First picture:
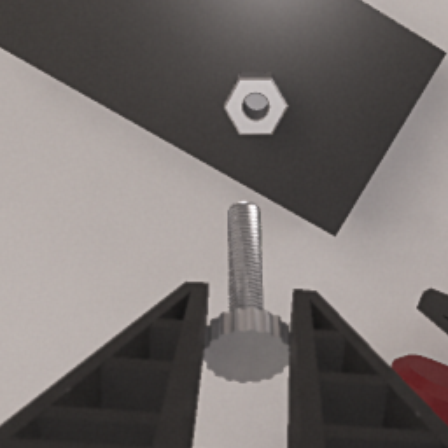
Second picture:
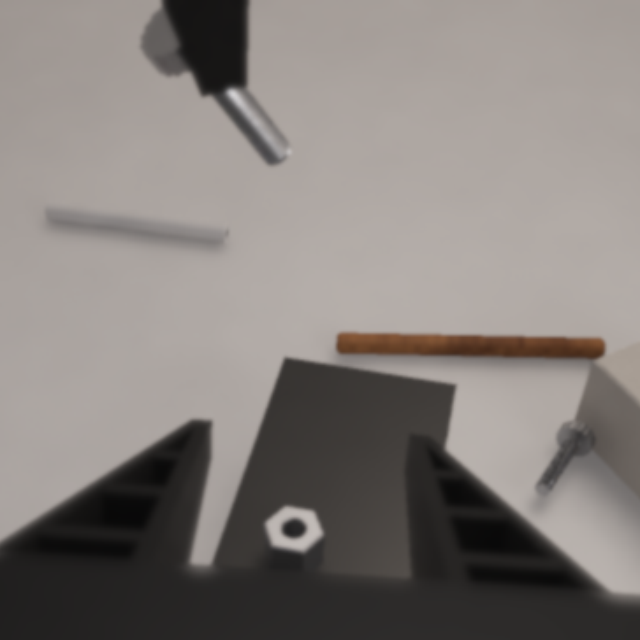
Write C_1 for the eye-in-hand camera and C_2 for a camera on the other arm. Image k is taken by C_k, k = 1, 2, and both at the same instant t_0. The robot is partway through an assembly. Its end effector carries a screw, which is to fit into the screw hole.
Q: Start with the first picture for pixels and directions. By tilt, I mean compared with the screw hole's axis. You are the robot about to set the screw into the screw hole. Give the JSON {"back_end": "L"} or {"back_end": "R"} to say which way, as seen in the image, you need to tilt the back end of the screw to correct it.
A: {"back_end": "L"}
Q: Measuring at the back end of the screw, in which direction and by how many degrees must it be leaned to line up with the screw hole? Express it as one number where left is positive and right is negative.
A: +2°
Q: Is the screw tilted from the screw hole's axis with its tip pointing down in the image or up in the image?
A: up
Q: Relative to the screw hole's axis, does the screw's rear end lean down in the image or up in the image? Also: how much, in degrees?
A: 32° down
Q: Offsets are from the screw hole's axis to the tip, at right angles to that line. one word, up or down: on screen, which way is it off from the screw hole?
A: down
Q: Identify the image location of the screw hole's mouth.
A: (255, 106)
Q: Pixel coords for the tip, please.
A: (244, 211)
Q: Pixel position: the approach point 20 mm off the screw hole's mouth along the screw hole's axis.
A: (253, 123)
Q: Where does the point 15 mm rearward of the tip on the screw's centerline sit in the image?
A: (246, 308)
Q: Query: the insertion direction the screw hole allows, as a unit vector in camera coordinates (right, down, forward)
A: [0.00, -0.36, 0.93]
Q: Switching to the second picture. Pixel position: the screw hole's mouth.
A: (293, 528)
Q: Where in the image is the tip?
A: (278, 154)
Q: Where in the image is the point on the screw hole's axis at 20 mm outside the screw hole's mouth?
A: (292, 459)
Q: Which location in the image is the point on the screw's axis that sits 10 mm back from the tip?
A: (234, 98)
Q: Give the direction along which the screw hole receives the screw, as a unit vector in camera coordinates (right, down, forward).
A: [-0.02, 0.62, 0.78]
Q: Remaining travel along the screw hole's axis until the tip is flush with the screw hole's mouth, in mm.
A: 80 mm
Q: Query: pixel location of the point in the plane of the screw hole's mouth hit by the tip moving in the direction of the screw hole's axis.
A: (286, 529)
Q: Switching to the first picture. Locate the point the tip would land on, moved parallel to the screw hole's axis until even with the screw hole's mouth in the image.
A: (255, 114)
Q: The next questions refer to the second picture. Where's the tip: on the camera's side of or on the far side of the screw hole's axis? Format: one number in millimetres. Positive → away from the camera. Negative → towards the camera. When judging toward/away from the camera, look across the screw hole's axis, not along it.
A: 0
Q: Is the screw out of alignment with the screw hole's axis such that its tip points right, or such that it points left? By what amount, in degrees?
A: 31° right
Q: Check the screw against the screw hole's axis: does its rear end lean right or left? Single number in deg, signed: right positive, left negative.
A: -31
